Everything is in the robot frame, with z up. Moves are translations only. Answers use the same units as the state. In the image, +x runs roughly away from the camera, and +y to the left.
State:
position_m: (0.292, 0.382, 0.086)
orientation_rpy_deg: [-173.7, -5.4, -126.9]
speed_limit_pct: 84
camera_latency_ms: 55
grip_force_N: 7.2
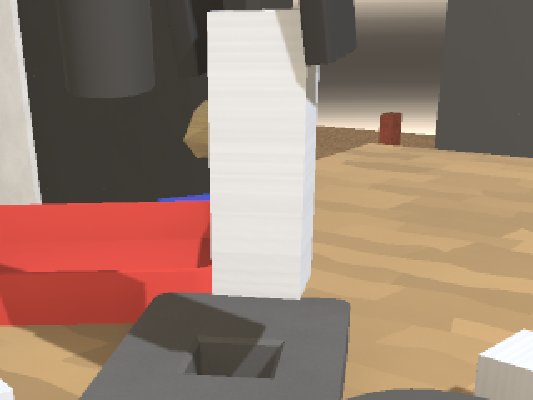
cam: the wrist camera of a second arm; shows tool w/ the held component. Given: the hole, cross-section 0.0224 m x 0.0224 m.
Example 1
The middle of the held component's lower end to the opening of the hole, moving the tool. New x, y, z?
(0.292, 0.390, 0.067)
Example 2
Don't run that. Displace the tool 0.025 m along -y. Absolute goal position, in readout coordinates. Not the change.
(0.292, 0.357, 0.086)
